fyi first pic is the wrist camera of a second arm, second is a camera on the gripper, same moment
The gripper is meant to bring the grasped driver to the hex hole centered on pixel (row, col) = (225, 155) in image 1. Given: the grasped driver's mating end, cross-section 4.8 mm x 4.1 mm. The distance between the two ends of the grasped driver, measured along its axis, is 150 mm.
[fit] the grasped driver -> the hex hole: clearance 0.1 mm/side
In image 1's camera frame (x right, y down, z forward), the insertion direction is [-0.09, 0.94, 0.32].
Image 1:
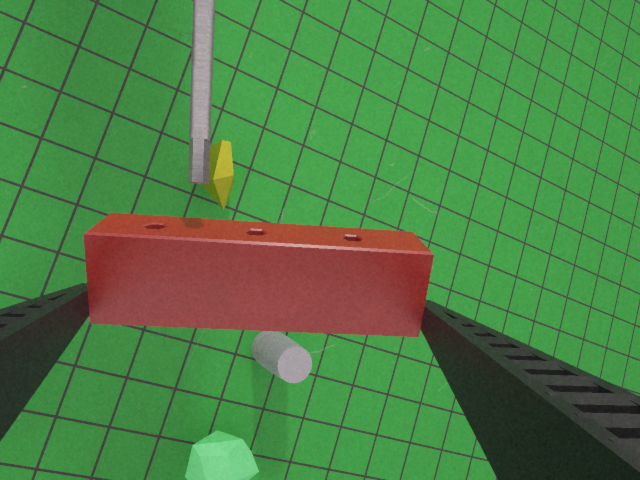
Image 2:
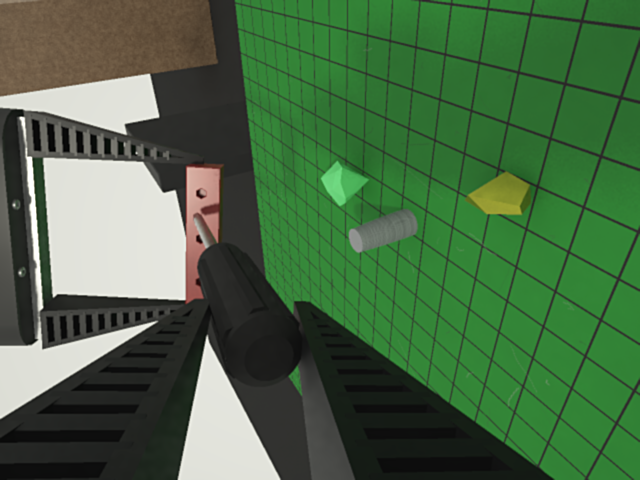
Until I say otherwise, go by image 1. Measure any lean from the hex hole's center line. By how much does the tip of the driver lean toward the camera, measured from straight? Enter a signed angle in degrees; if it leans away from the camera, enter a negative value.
12°

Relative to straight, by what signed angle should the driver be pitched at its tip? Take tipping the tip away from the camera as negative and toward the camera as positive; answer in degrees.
-12°

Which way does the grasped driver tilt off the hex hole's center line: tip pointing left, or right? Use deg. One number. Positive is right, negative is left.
-2

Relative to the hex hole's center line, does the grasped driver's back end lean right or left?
right
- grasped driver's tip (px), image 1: (198, 183)
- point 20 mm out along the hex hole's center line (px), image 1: (153, 139)
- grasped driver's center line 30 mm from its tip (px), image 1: (202, 47)
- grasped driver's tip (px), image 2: (197, 217)
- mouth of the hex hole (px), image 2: (201, 193)
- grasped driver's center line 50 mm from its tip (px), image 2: (208, 240)
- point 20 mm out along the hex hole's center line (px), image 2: (196, 199)
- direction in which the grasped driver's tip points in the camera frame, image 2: [-0.32, -0.24, 0.92]
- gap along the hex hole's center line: 11 mm
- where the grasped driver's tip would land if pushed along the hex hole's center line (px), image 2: (199, 213)
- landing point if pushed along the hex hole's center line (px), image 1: (198, 229)
